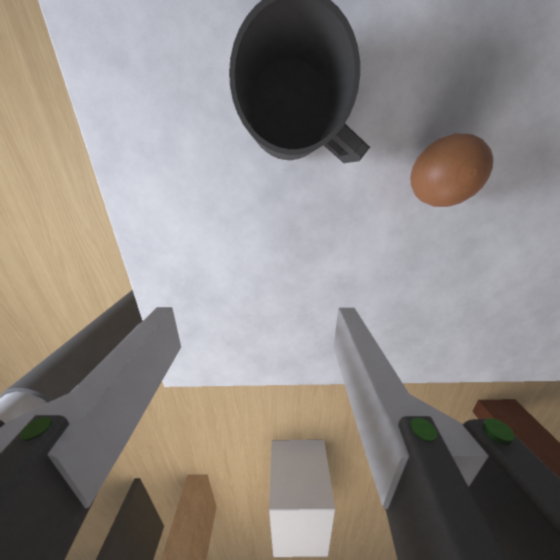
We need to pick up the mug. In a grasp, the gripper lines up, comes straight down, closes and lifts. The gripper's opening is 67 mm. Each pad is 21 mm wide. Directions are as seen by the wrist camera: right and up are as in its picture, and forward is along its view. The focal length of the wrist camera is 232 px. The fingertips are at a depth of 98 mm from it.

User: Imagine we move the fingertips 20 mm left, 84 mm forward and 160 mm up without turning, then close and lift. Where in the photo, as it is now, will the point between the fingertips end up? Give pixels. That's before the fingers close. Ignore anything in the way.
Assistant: (241, 101)

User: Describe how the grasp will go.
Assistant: It's held firmly, and lifts cleanly.
